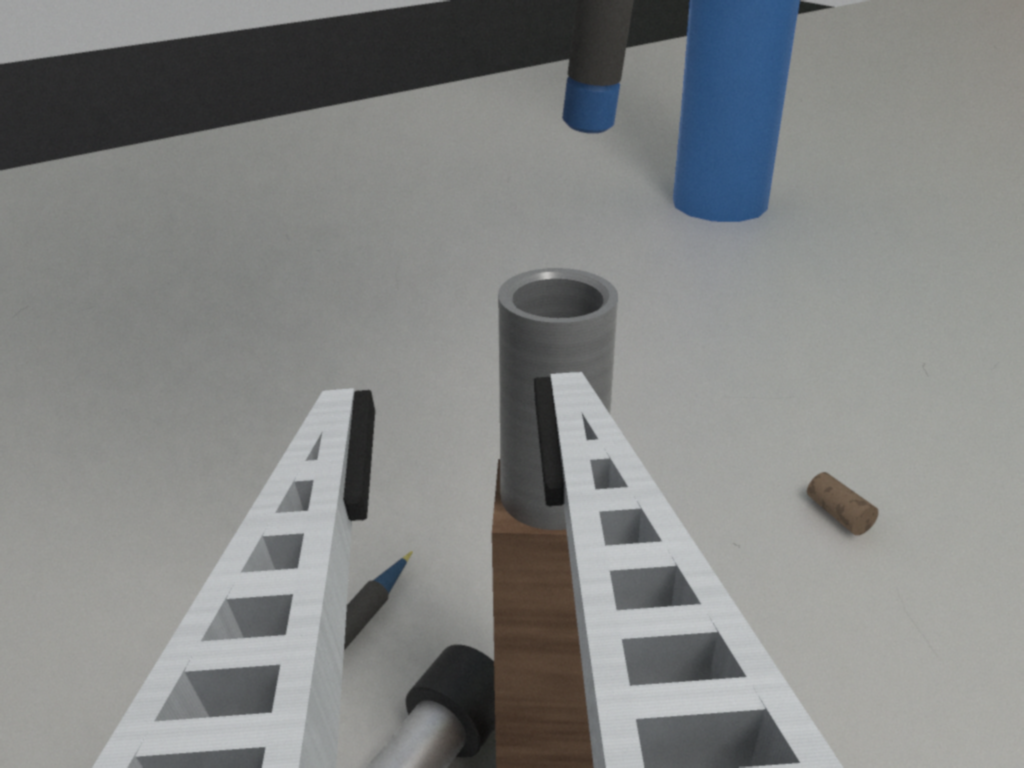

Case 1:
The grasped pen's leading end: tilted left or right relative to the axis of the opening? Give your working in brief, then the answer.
Leading end at (587, 125)
10 mm back along its center line: (595, 67)
If it were straight, that would be at (589, 66)
The difference has a component of 5.6 px right
At about 6.03 px/mm, that's 5.6 / 6.03 = 0.9 mm
Its rear end leans asin(0.9 / 10) = 5° that way, so its leading end points left
Final answer: left

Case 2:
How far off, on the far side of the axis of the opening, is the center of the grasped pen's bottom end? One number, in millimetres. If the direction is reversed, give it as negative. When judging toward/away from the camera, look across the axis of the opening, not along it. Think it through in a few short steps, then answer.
Leading end at (587, 125), opening at (558, 293)
Gap along the axis ≈ 29.3 mm
Pushed straight in, it lands at (581, 279)
Its miss has a component of 15.2 px away from the camera
Scale that way ≈ 2.4 px/mm
Offset = 15.2 / 2.4 = 6.3 mm
Final answer: 6.3

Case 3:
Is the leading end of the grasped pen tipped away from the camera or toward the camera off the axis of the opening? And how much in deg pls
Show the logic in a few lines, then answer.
If it were straight, the grasped pen would be seen about 73° from end-on
It's seen about 69° from end-on
Its rear end leans 73 - 69 = 4° toward the camera, so its leading end points away from the camera
Final answer: 4° away

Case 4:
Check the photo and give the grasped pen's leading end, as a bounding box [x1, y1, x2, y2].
[567, 118, 607, 133]

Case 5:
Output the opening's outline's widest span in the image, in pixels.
91

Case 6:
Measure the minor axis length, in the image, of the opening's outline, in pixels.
41

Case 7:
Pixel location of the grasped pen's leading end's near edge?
(587, 133)

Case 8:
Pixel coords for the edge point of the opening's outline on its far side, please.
(559, 273)

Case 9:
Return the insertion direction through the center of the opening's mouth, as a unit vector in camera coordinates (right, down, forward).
[0.00, 0.84, 0.54]
